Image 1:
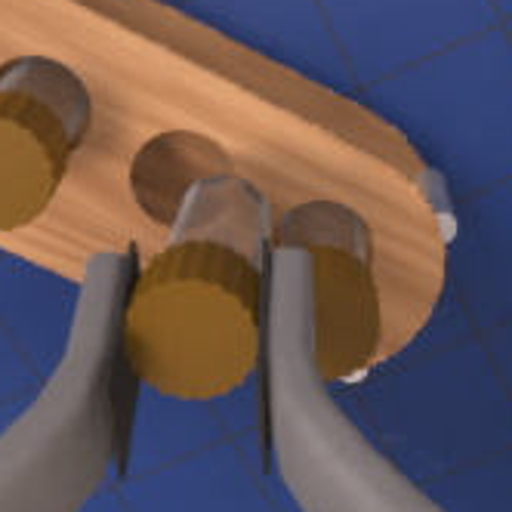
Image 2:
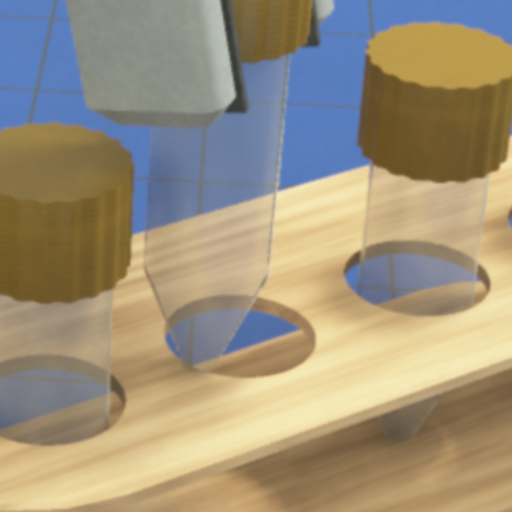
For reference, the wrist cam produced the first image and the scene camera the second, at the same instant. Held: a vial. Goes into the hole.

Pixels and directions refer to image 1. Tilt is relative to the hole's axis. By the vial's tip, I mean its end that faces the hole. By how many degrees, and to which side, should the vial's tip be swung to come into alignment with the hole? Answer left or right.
2.0 degrees, left
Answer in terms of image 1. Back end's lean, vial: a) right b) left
b
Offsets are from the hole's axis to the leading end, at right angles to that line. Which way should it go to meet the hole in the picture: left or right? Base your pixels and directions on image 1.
Left
